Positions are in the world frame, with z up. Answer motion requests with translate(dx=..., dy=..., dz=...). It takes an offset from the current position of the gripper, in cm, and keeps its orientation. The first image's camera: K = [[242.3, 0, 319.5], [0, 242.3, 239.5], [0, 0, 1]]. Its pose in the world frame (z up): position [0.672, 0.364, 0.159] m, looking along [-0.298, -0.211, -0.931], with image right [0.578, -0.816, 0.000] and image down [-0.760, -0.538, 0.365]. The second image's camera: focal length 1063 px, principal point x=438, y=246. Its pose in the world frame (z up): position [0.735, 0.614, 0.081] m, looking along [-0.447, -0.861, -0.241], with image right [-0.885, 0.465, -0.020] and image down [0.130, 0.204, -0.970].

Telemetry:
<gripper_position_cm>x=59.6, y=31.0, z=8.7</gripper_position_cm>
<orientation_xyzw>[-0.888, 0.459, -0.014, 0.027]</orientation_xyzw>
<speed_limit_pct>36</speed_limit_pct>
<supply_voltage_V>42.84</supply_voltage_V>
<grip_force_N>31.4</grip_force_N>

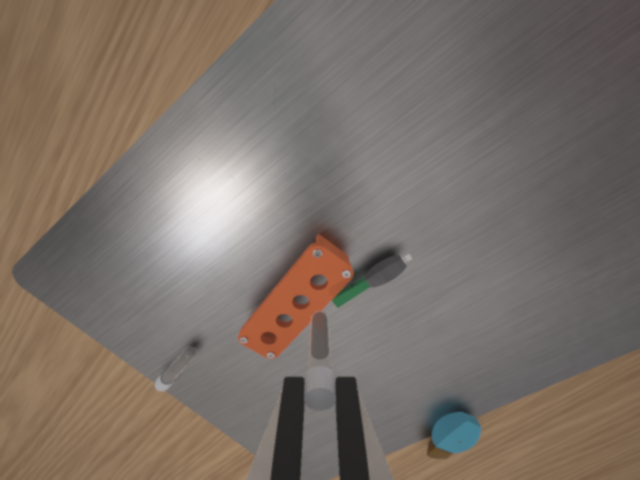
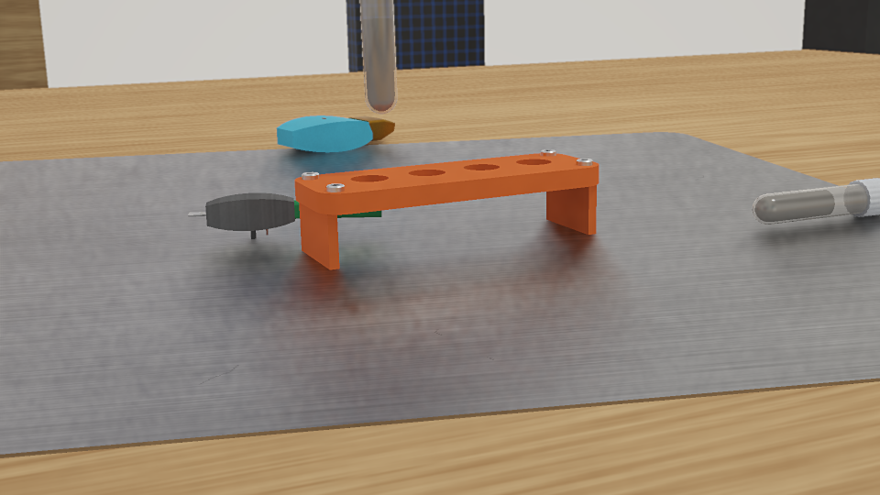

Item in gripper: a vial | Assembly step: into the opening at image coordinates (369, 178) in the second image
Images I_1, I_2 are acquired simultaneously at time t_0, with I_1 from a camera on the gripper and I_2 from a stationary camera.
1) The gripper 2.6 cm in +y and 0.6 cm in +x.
translate(dx=0.6, dy=2.6, dz=0.0)
